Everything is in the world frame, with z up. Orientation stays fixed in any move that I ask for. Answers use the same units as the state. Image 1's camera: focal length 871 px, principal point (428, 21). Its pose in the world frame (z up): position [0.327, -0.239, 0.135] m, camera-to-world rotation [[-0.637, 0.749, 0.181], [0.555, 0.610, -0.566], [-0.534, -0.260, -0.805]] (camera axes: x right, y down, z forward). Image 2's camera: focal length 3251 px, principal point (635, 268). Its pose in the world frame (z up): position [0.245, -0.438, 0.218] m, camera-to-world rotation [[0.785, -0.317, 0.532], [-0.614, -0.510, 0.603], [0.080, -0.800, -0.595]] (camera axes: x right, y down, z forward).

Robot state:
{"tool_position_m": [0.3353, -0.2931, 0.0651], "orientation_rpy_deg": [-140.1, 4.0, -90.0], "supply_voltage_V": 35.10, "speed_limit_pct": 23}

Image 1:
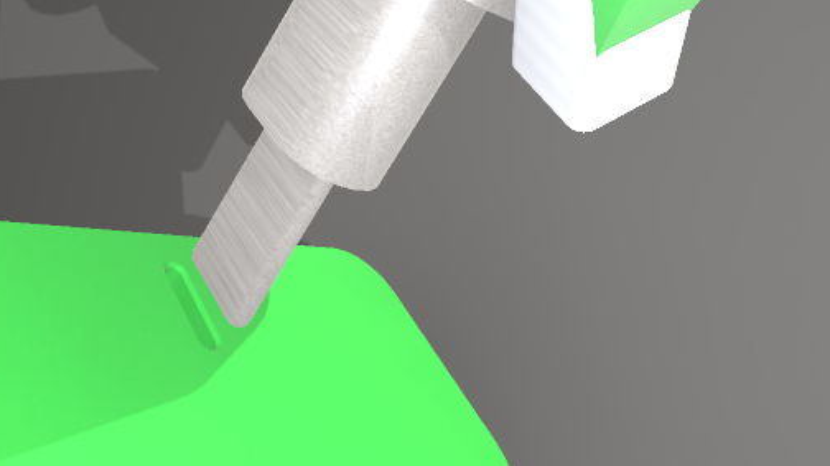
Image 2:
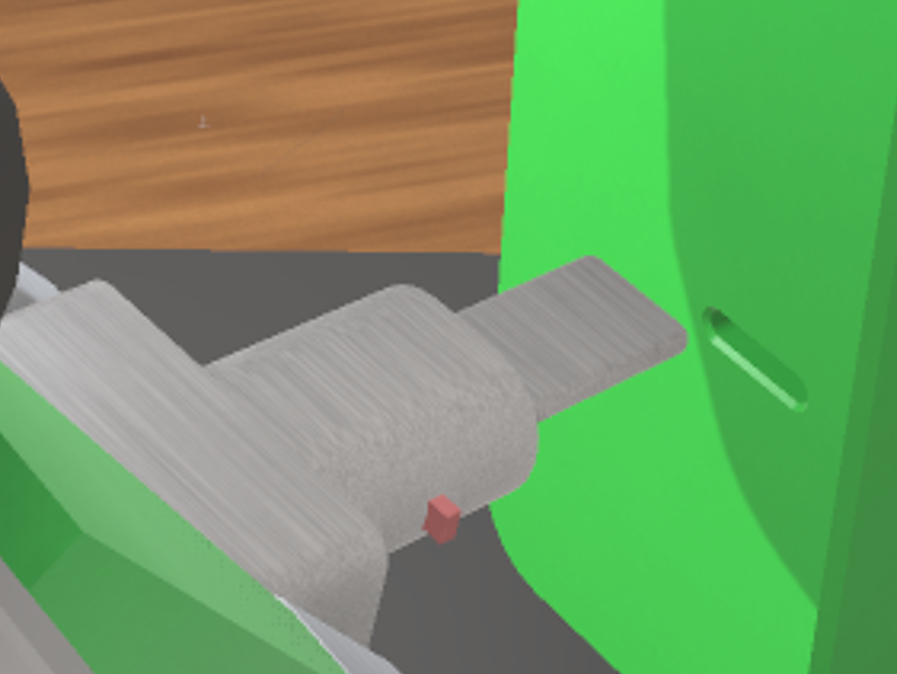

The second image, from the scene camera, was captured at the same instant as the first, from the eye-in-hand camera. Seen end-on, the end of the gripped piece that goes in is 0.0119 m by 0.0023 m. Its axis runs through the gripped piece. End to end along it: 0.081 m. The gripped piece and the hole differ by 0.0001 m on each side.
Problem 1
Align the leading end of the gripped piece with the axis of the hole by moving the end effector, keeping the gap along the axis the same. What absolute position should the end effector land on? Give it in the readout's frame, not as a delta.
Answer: [0.3353, -0.2983, 0.0594]

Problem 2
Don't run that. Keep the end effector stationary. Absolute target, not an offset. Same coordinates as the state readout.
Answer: [0.3353, -0.2931, 0.0651]
